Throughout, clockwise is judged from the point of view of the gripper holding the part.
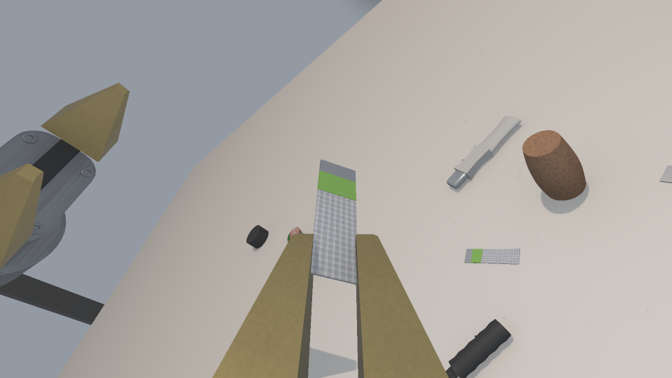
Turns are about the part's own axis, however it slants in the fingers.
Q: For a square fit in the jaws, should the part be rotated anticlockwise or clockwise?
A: Anticlockwise

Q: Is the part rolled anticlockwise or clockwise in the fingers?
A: Clockwise
